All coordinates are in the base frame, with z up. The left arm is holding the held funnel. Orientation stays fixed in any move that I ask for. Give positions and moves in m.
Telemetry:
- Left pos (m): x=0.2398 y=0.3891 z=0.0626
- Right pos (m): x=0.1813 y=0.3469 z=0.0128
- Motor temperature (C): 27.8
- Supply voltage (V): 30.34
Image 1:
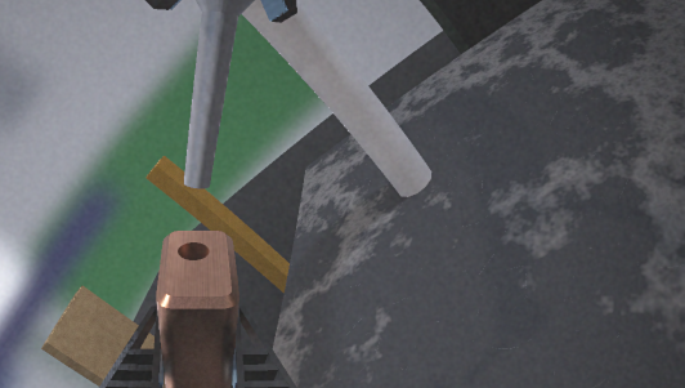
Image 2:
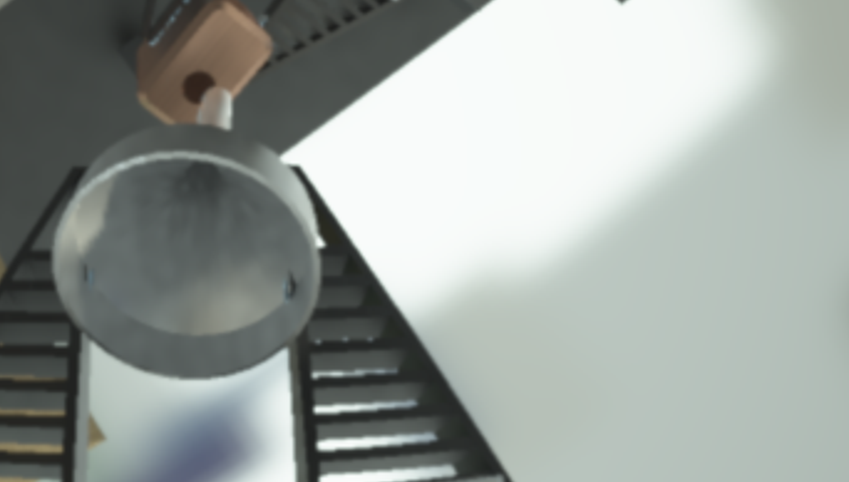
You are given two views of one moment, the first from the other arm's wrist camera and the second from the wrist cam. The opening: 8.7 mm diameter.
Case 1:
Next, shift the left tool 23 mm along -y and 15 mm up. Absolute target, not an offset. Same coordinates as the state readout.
x=0.2398 y=0.3661 z=0.0776
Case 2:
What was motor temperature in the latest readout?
27.8 C
